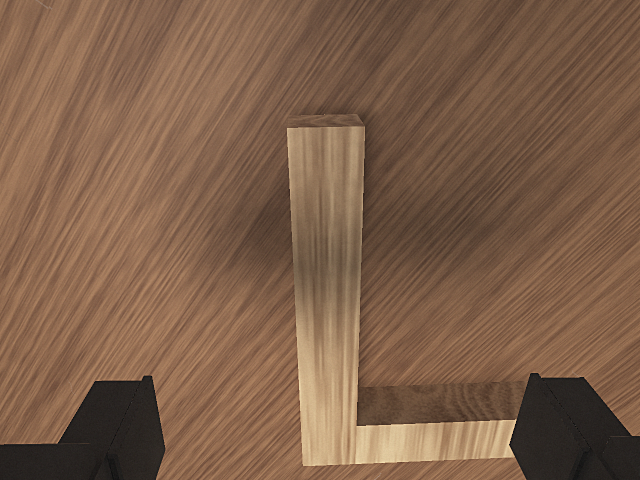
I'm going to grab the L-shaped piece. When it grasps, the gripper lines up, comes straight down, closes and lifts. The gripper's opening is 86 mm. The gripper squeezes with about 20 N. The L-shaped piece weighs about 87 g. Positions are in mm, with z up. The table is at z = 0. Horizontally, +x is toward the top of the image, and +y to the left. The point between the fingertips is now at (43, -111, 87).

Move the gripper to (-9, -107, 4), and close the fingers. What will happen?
It's held firmly, and lifts cleanly.
